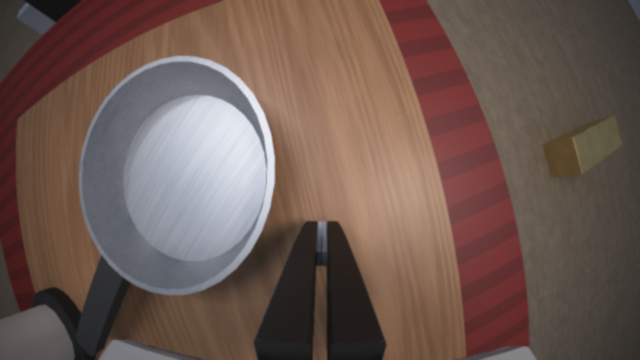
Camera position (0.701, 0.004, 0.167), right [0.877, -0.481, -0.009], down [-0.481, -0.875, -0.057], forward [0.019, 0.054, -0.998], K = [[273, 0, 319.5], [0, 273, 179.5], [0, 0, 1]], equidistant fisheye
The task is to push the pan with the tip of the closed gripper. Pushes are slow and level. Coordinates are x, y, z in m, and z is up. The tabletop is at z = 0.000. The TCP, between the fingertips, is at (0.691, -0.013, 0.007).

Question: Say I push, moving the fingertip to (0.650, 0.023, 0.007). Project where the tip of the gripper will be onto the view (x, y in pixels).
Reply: (233, 208)

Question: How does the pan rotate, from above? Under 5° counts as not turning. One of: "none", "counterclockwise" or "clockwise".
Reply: none

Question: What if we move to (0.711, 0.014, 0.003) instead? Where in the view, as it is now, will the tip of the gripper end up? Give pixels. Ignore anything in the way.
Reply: (328, 172)
